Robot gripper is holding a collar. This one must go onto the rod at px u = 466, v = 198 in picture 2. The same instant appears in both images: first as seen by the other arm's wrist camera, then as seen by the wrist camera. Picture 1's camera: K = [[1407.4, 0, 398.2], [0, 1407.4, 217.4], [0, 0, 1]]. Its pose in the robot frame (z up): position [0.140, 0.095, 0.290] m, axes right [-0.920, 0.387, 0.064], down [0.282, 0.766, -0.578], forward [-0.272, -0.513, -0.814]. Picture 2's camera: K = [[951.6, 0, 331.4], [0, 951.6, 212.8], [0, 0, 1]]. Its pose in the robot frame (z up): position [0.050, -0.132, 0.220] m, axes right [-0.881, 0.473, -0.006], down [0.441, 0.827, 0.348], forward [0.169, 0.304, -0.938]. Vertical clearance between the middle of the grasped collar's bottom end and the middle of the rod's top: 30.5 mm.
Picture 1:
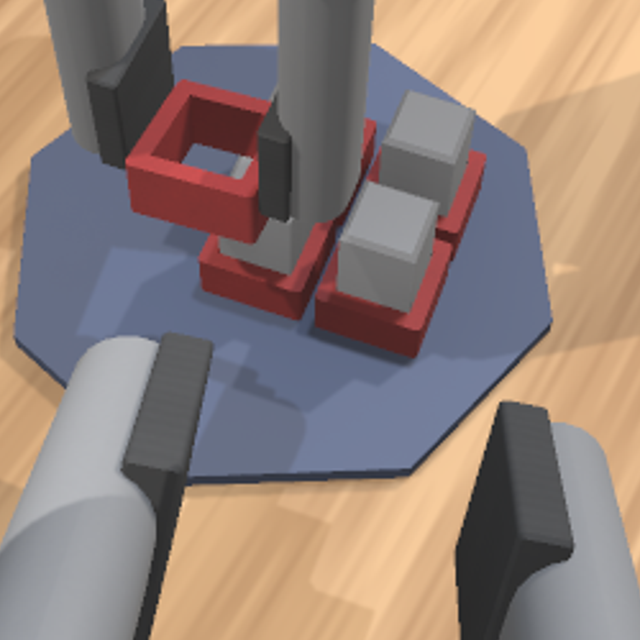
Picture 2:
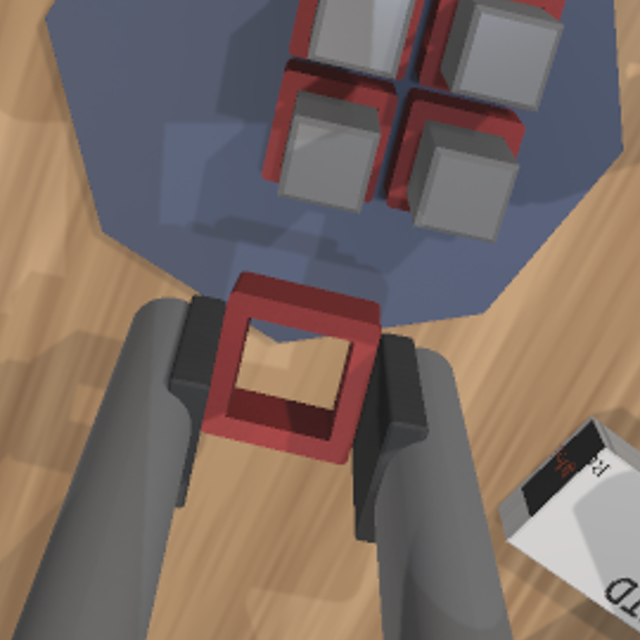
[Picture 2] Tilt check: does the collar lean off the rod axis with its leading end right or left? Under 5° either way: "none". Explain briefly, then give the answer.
Leading end at (295, 352)
10 mm back along its center line: (290, 373)
If it were straight, that would be at (292, 381)
The difference has a component of 0.8 px left
At about 5.92 px/mm, that's 0.8 / 5.92 = 0.1 mm
Its rear end leans asin(0.1 / 10) = 1° that way, so its leading end points right
Final answer: none
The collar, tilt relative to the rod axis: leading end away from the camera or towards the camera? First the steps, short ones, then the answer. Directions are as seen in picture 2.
Leading end at (295, 352)
10 mm back along its center line: (290, 373)
If it were straight, that would be at (292, 381)
The difference has a component of 7.5 px towards the camera
At about 5.25 px/mm, that's 7.5 / 5.25 = 1.4 mm
Its rear end leans asin(1.4 / 10) = 8° that way, so its leading end points away from the camera
Final answer: away
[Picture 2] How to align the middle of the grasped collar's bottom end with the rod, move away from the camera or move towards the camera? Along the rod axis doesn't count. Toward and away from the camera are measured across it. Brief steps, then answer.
Picture 2: leading end at (295, 352), rod at (466, 198)
Picture 1: leading end at (218, 184), rod at (390, 217)
Let g be the gap along the axis, d the offset away from picture 2's camera, and s the offset to the right in picture 2
s ≈ -35.6 mm
In picture 2 it looks 14.9 mm out along the axis: 0.36 g + 0.9 d + 0.24 s = 14.9
In picture 1 it looks 3.1 mm out along the axis: 0.58 g - 0.81 d + 0.09 s = 3.1
Solving: g = 30.3 mm, d = 13.9 mm
Final answer: towards
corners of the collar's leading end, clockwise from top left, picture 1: (184, 126), (303, 157), (254, 246), (129, 212)
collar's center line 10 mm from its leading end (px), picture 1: (215, 146)
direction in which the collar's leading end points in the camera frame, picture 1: [-0.04, 0.69, 0.72]
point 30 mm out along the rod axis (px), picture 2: (489, 256)
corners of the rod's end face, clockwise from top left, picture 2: (440, 155), (513, 171), (492, 239), (421, 224)
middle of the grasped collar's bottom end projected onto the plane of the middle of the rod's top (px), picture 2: (301, 281)
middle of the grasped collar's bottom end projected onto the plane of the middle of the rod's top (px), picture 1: (223, 270)
